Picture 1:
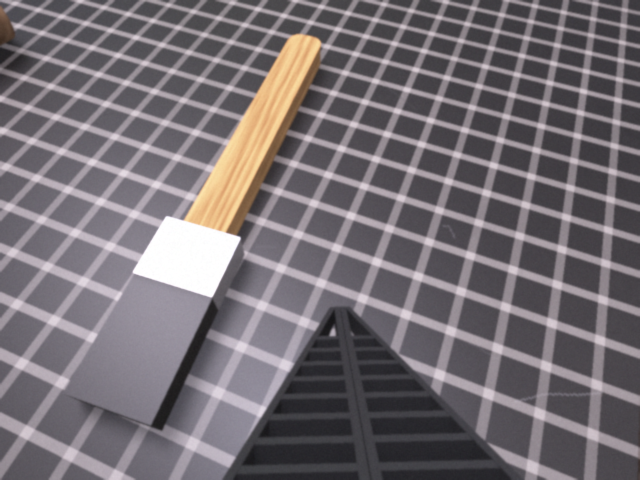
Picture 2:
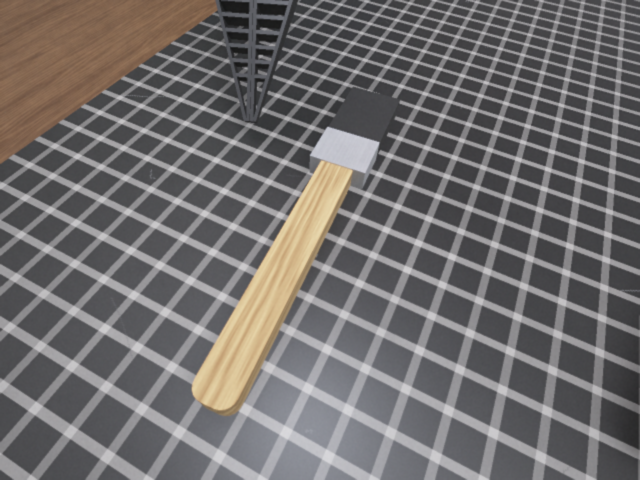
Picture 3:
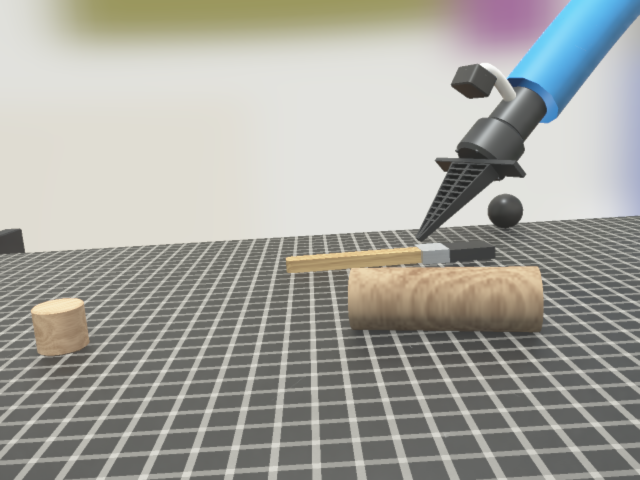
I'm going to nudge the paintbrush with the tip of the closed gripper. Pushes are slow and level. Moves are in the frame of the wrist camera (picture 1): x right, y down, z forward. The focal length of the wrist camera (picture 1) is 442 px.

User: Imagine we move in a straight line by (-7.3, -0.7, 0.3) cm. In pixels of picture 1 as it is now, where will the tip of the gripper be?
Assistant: (143, 294)

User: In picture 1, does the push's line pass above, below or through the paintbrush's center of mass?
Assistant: Below it

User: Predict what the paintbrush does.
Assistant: It slides, and turns clockwise by about 15° (seen from above).
